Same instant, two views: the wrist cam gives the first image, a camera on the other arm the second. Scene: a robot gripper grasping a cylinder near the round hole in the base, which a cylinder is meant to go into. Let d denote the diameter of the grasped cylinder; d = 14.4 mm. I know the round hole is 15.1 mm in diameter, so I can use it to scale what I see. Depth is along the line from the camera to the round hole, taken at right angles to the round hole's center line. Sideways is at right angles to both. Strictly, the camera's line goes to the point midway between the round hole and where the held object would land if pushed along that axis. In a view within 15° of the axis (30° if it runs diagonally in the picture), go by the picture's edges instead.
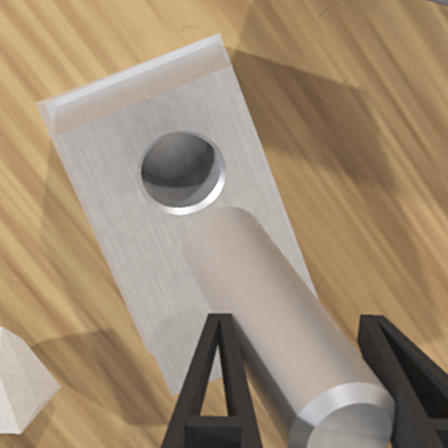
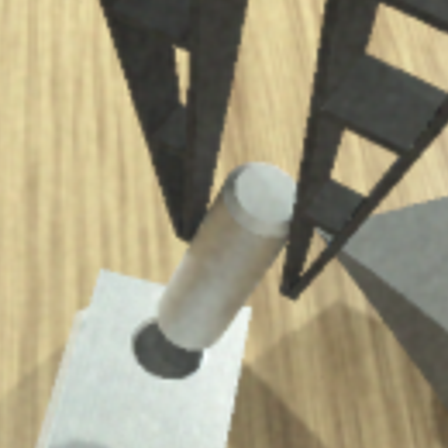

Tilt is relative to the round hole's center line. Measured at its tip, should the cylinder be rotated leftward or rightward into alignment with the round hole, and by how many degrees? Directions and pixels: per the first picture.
Rightward, 7°
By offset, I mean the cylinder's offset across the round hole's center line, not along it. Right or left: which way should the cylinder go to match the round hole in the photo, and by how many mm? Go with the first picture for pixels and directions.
Left, 1.8 mm
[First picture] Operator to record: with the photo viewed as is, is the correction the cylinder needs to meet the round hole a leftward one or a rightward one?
Leftward
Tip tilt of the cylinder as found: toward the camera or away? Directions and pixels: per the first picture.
As found, the tip is tilted 8° toward the camera.
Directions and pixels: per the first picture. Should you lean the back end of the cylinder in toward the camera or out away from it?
toward
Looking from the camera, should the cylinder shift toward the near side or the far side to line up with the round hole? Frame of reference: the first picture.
Near side
